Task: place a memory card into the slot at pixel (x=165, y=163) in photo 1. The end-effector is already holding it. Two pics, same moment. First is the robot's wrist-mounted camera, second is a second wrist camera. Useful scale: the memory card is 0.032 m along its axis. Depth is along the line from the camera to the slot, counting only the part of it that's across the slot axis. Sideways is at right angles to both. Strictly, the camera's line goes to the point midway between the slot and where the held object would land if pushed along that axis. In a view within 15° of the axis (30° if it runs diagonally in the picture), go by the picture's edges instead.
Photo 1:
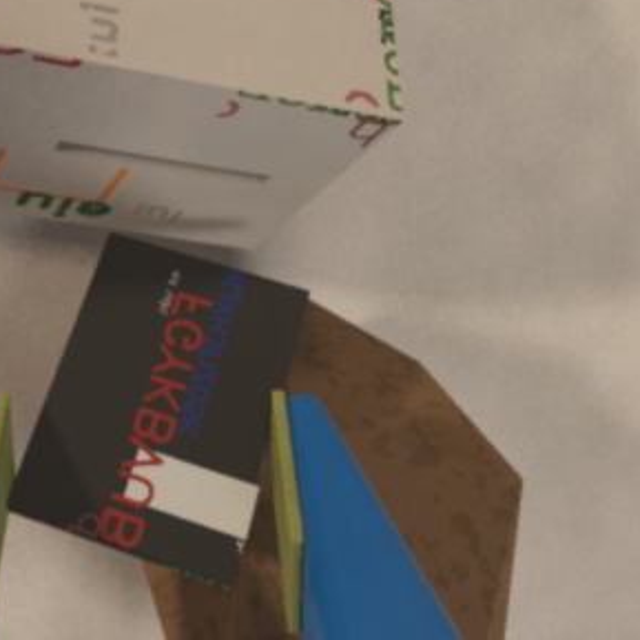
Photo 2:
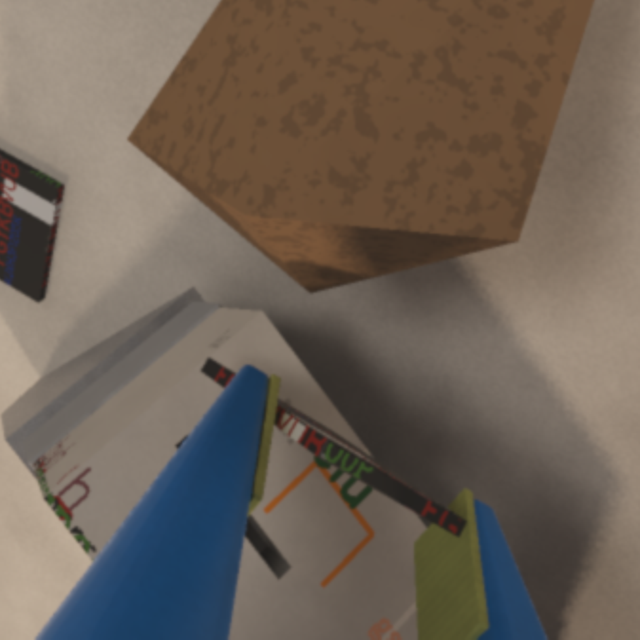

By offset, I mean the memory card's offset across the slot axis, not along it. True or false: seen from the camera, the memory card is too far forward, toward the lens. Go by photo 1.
False

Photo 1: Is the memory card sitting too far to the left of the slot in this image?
No

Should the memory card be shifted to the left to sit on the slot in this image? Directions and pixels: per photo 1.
Yes

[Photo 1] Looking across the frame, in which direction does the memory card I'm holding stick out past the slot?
To the right.

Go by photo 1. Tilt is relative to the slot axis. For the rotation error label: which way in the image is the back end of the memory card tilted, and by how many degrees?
Left, 16.9°

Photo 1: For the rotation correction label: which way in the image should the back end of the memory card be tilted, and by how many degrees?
Right, 16.9°

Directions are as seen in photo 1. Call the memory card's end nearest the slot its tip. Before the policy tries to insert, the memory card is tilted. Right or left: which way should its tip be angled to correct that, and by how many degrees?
Left, 16.9 degrees

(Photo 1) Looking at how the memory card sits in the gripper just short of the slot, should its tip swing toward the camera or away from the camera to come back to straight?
Its tip should swing 4.8° toward the camera.

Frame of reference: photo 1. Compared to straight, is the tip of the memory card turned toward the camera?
No

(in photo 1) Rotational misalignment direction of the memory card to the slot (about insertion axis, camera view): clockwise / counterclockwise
counterclockwise

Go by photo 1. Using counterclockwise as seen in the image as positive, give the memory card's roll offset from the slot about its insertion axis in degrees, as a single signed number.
20.8

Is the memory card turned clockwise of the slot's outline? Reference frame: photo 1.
No.
